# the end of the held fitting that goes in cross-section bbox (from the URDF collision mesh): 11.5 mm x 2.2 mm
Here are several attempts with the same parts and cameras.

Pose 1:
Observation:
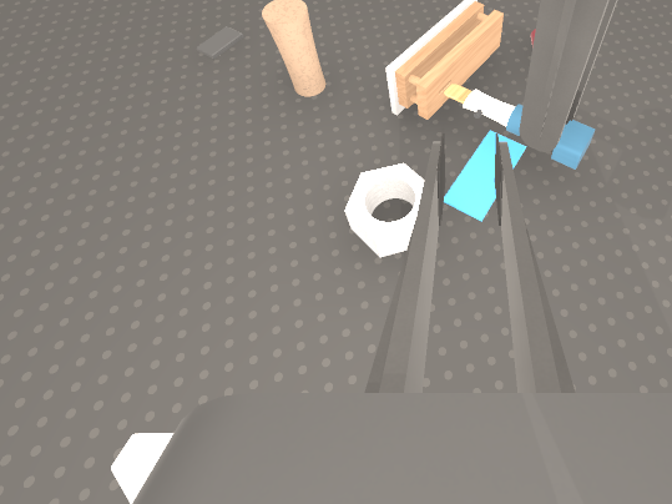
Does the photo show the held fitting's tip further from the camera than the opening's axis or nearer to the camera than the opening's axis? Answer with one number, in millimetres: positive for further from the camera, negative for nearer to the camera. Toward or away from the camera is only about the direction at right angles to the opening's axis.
0
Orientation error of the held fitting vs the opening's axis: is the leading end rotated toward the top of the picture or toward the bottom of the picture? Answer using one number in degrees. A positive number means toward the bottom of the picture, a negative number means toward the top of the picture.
4
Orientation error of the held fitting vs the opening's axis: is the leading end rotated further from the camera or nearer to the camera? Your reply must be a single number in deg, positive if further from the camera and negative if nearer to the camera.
-1
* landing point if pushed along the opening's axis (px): (445, 87)

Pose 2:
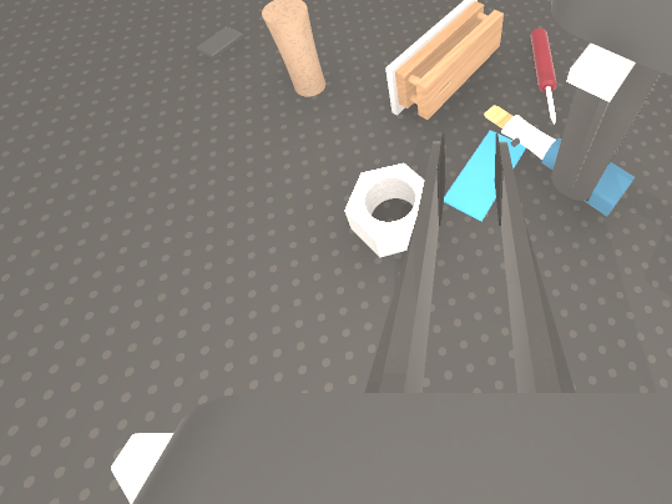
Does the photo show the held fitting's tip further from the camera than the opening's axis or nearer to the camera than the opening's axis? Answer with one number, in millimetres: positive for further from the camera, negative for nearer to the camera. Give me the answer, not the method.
3
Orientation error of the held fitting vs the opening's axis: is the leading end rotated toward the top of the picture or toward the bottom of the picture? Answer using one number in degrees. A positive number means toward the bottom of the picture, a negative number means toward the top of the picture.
-5
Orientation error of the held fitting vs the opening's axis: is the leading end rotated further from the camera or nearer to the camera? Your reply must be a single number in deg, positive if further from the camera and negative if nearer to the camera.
3
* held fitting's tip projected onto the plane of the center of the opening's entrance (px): (447, 87)

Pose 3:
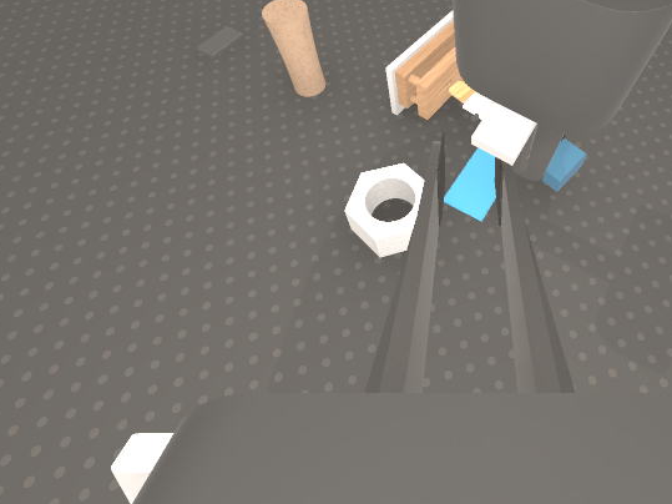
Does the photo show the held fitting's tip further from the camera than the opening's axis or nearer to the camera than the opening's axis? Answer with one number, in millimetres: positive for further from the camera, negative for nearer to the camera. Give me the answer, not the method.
2
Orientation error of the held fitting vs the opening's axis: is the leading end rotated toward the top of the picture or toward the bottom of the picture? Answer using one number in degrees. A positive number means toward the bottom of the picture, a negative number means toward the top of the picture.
-8
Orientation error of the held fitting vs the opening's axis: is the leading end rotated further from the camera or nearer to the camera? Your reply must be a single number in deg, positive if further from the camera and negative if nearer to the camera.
5
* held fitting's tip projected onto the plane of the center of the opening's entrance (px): (449, 83)

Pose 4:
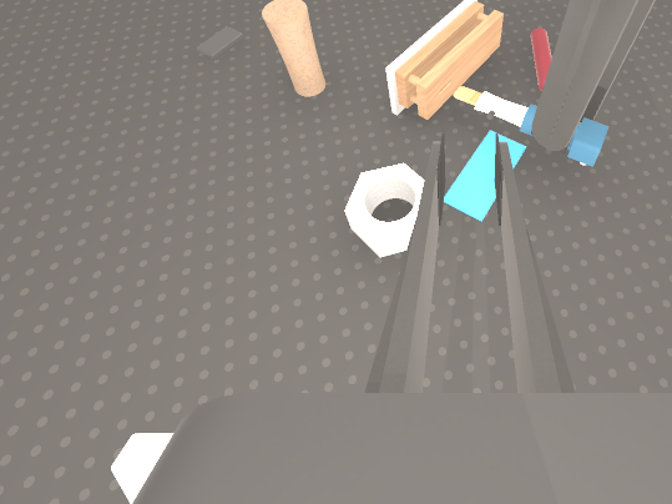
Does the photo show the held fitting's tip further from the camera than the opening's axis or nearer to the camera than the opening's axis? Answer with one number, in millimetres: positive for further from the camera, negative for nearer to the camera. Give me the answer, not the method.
-3
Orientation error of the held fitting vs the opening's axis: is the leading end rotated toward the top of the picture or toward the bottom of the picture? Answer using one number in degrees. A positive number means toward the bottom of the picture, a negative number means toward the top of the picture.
6
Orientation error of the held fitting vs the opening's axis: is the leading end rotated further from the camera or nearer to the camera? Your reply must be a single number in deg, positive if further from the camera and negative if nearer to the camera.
-5
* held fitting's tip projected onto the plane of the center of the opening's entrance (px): (444, 84)

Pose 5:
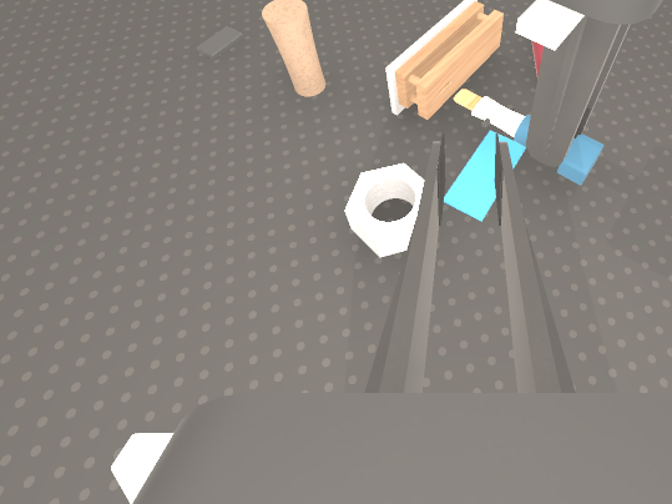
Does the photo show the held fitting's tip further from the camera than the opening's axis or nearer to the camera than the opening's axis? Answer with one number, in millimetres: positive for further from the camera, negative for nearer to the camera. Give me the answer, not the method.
0
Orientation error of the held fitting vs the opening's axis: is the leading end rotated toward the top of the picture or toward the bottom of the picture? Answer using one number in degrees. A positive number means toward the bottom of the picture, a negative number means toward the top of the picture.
0
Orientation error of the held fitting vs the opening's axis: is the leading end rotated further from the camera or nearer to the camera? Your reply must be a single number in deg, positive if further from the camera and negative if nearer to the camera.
0
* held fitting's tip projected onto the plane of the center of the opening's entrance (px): (445, 87)

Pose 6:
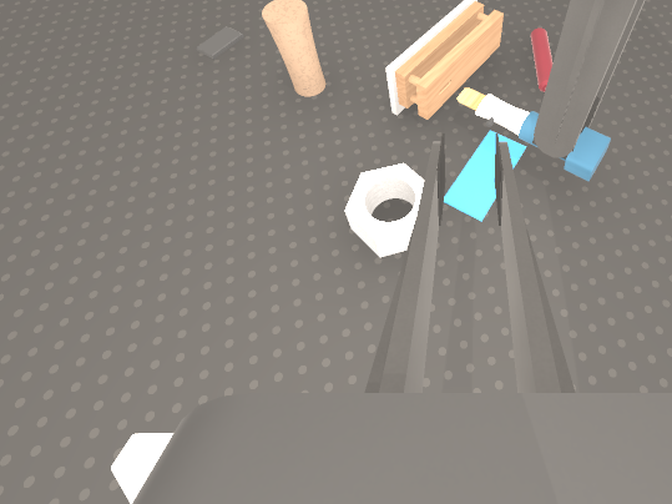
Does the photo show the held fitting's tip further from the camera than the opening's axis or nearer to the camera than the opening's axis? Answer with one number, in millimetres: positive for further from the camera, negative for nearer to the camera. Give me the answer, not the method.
-1
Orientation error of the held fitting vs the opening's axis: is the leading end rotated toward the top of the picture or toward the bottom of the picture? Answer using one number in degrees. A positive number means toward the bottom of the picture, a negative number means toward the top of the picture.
2
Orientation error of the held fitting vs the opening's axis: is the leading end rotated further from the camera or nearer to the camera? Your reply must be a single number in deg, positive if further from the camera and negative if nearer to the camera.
2
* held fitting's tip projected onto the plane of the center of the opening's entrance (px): (444, 85)

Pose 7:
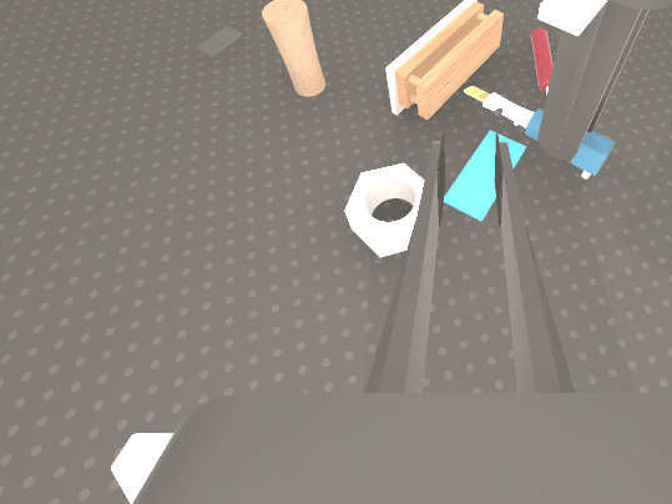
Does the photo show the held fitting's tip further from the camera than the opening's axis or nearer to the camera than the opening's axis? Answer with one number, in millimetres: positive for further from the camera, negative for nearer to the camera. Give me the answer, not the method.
0
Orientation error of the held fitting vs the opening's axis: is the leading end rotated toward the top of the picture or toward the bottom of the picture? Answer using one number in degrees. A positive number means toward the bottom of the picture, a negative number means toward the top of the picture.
0
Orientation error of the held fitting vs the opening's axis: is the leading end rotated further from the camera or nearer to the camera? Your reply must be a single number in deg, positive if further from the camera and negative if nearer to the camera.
0
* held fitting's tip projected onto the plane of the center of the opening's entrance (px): (448, 78)

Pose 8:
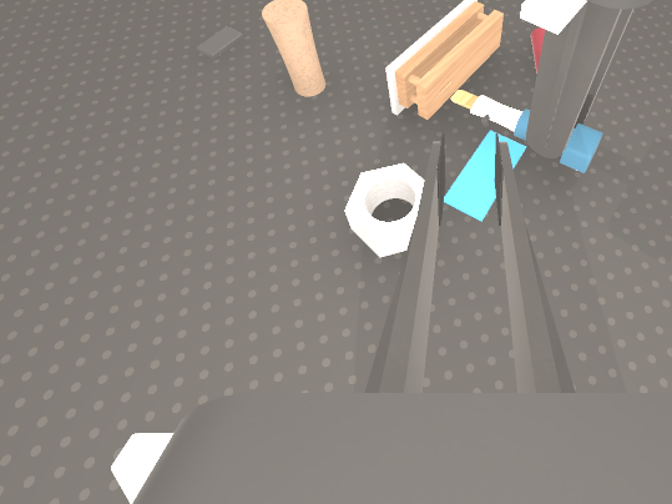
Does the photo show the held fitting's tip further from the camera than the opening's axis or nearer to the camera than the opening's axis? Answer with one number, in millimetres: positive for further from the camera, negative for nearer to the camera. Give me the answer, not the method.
1
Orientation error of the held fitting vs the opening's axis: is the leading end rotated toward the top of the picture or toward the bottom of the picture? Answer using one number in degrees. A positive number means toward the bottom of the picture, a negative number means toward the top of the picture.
5
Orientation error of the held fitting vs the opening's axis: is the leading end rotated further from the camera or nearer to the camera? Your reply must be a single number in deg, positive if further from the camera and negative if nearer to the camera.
-1
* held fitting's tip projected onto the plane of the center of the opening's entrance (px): (444, 89)
